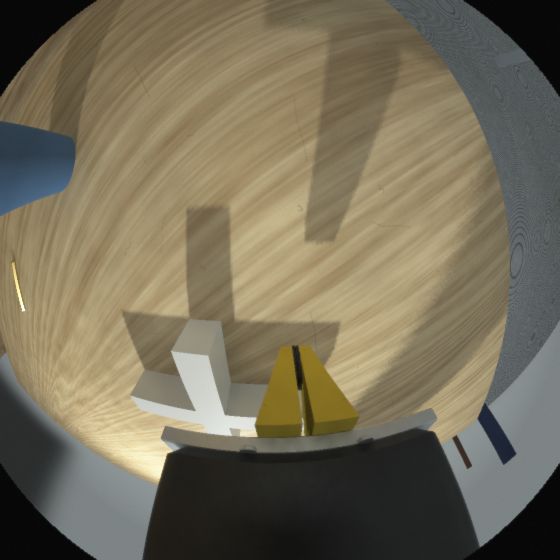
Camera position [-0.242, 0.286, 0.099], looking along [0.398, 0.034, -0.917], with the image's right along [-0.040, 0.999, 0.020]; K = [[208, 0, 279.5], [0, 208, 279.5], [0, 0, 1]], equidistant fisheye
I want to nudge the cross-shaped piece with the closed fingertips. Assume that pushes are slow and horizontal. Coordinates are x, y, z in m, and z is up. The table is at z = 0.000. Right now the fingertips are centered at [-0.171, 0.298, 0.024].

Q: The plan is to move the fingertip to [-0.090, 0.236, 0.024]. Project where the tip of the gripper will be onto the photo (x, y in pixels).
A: [204, 420]

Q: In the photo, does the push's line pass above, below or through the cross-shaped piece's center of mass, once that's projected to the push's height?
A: Through it

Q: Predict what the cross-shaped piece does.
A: It slides along with almost no turn.
